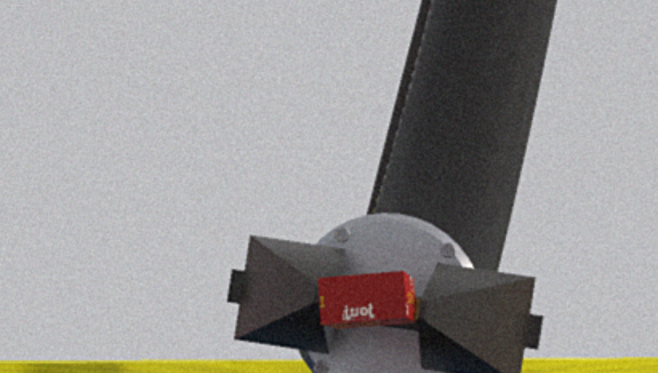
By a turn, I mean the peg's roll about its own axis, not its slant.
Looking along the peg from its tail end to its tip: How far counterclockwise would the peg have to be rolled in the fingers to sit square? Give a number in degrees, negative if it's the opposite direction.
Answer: +13
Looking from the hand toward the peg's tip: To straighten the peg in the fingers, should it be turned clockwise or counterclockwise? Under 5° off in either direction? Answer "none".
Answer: counterclockwise
